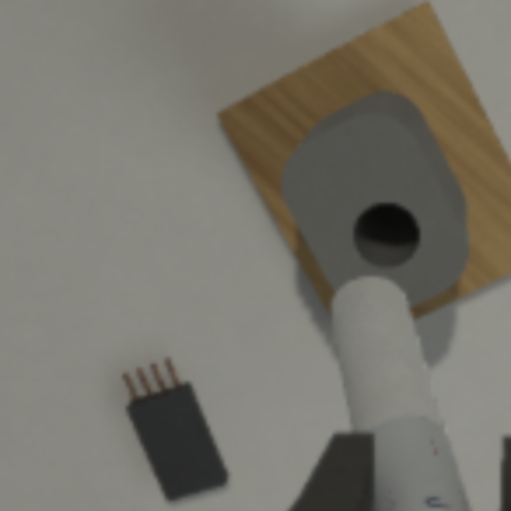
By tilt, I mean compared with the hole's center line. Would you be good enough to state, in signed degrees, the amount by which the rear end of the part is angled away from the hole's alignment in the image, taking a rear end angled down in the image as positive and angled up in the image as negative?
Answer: +13.9°
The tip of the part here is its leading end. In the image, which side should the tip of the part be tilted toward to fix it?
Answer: Right
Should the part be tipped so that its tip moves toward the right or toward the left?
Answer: Its tip should move toward the right.
